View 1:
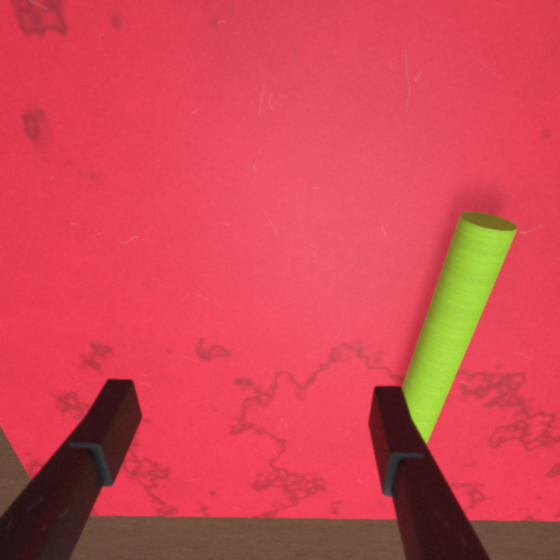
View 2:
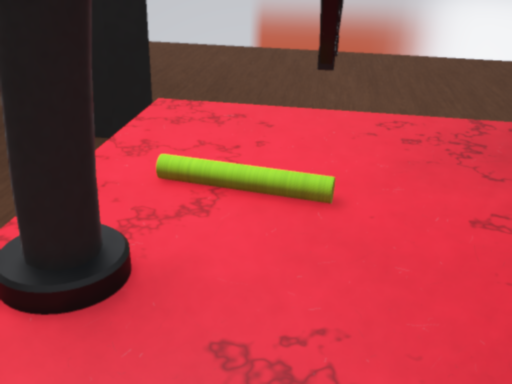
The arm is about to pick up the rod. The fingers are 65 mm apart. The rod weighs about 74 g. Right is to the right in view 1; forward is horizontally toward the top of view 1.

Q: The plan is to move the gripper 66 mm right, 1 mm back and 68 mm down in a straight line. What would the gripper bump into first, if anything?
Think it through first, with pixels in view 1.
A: Path of the gripper's tip: [253, 401] to [421, 287]
Height above the table: 108 mm to 40 mm
Nothing is in the way.
Answer: Nothing
